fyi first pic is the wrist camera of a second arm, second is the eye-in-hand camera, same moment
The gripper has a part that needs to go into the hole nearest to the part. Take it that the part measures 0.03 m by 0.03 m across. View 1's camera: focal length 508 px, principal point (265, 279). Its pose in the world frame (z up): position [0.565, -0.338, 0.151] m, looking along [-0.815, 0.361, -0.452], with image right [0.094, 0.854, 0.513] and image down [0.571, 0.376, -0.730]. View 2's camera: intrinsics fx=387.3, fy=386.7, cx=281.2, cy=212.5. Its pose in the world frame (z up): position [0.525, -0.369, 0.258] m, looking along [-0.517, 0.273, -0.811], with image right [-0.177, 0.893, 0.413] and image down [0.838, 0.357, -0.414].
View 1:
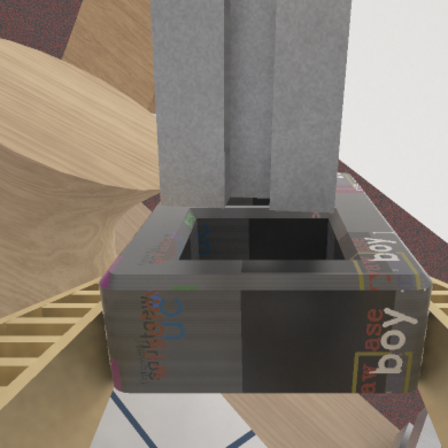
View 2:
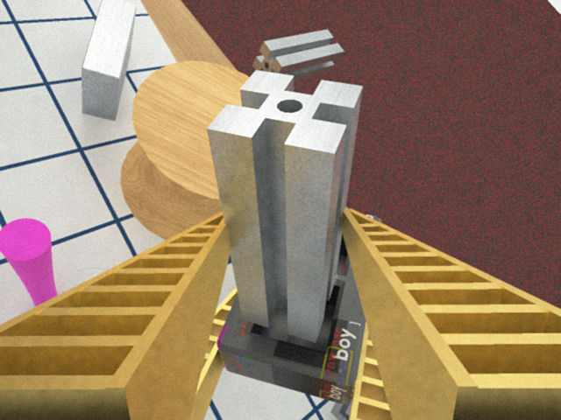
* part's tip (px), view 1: (253, 189)
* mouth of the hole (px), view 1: (262, 230)
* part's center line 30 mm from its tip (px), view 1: (256, 21)
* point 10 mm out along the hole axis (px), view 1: (262, 183)
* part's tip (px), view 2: (290, 298)
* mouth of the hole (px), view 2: (296, 305)
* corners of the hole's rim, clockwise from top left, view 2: (272, 269), (340, 283), (325, 349), (249, 330)
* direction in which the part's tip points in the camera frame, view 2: [0.02, 0.69, 0.72]
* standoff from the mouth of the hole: 9.3 mm
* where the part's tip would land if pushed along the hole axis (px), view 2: (291, 310)
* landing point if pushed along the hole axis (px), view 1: (253, 233)

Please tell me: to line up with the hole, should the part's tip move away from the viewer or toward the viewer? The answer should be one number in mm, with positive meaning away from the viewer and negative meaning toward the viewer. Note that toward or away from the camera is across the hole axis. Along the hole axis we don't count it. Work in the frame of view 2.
+2.0

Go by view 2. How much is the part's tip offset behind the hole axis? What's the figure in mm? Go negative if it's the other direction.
-2.0

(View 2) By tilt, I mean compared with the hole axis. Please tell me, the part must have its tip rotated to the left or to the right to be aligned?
To the right.

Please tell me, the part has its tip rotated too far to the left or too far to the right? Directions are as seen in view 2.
Too far to the left.

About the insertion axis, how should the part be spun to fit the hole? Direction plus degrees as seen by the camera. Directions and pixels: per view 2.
CCW 3°

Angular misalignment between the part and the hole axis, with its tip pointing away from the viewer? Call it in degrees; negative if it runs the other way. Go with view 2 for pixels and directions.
0

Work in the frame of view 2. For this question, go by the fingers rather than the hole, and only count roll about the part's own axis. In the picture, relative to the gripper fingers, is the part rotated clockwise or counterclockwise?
It's rotated clockwise.
